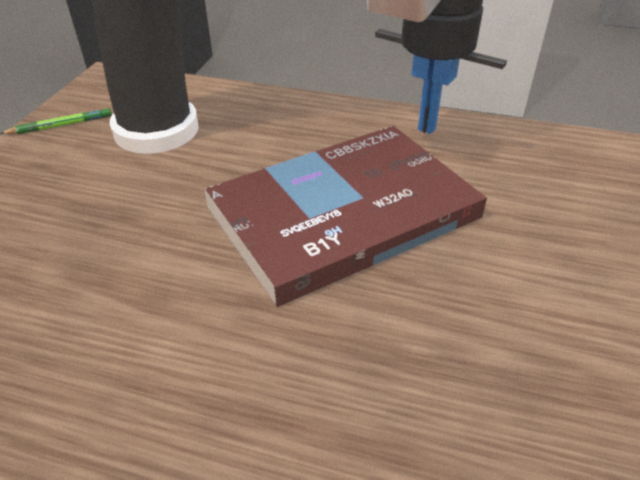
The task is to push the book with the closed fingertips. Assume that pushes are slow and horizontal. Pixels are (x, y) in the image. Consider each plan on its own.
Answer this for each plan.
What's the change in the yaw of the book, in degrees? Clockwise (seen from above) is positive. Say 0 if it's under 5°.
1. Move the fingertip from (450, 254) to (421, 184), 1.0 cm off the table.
-28
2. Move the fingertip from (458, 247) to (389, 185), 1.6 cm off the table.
-27
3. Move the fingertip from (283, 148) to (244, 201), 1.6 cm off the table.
-17
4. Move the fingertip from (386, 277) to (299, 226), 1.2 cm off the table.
29
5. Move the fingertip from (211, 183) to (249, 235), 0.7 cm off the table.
-25
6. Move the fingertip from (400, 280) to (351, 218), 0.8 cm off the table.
0
